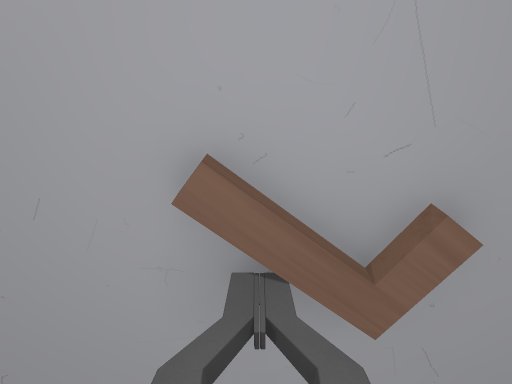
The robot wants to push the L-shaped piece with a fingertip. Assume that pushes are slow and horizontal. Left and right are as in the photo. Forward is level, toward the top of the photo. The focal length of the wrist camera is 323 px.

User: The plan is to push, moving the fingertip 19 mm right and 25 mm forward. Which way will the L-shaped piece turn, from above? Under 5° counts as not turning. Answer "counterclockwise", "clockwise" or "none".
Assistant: clockwise

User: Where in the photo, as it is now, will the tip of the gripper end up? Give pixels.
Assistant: (307, 228)
